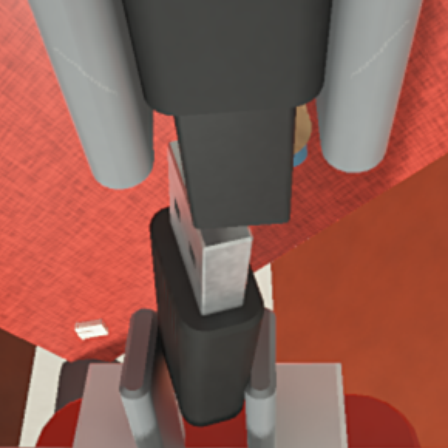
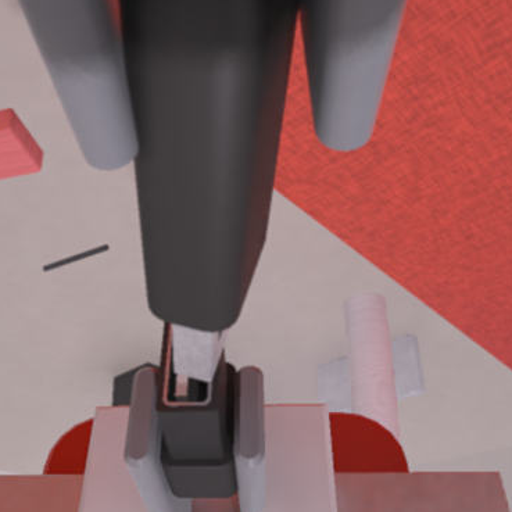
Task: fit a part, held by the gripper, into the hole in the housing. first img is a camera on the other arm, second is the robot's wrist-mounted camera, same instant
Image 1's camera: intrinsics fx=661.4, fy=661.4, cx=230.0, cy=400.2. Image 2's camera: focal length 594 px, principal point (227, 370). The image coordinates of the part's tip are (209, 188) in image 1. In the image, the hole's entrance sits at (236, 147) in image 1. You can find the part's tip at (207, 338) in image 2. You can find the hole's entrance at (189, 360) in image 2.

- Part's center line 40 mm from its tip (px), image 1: (201, 369)
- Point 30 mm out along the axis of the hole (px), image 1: (247, 316)
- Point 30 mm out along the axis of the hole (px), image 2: (150, 159)
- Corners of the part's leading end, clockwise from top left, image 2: (203, 297), (238, 306), (210, 383), (173, 373)
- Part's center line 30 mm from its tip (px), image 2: (215, 111)
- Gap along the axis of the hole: 4.7 mm
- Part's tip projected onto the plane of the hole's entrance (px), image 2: (210, 360)
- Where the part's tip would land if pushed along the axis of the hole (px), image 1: (204, 151)
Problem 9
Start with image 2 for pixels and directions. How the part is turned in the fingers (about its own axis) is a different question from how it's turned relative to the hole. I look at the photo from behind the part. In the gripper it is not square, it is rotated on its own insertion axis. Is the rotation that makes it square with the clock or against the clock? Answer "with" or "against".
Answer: against
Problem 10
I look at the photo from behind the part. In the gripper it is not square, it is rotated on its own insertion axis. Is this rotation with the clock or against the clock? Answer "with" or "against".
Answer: with
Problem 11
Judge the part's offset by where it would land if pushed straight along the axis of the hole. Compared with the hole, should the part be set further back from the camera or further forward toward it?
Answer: Further back
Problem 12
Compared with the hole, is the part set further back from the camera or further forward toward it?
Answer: Further forward
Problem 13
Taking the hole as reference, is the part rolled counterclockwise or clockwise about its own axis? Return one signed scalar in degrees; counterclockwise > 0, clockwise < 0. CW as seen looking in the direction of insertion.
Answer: -15
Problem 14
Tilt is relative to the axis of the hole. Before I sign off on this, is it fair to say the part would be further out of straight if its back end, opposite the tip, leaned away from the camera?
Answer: No
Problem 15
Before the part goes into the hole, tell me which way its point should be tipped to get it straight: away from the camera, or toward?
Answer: Toward
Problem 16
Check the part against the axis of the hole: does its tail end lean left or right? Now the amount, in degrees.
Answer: Right, 6°
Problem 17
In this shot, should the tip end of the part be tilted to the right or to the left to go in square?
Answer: It should be tilted to the right.
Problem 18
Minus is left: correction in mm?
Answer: -2.6 mm
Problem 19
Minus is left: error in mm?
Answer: 2.6 mm
